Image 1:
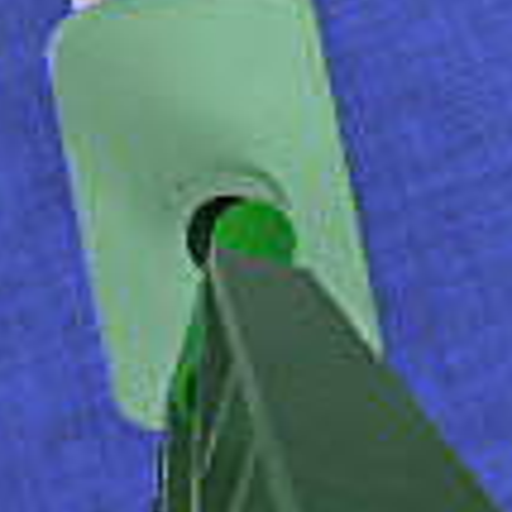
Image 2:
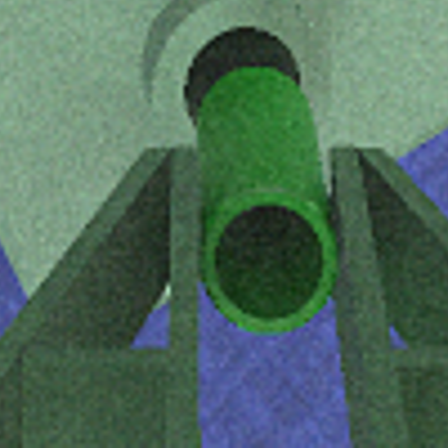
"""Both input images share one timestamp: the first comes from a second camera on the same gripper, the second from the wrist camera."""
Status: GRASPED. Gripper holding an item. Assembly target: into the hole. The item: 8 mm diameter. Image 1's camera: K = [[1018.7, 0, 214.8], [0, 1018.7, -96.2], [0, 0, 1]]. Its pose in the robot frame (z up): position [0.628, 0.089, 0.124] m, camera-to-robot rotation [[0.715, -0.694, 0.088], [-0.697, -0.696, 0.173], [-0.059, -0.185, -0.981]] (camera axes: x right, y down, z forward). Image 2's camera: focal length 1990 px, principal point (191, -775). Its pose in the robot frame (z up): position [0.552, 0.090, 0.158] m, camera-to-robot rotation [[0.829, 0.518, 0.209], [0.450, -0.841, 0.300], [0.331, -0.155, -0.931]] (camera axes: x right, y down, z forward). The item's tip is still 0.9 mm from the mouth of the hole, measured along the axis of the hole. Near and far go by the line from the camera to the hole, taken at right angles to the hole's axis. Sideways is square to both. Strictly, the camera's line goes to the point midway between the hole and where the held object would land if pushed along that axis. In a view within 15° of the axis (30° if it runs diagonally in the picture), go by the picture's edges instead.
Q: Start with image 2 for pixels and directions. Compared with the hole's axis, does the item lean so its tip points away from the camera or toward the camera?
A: away
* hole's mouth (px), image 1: (228, 238)
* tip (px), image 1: (254, 240)
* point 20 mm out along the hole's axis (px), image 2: (313, 203)
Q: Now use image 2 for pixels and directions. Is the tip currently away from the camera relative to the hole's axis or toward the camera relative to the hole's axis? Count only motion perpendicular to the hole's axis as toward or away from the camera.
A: away
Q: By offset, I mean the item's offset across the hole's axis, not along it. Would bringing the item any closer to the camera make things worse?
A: No
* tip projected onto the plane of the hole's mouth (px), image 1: (253, 237)
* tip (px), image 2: (255, 127)
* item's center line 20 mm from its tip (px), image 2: (266, 235)
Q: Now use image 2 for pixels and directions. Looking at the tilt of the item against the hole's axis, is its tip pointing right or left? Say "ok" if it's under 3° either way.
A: right
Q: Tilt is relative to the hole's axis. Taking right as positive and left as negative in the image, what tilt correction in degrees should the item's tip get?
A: -8°
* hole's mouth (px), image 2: (242, 88)
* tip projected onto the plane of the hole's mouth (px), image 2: (252, 122)
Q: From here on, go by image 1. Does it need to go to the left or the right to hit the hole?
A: left
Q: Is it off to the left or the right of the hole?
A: right
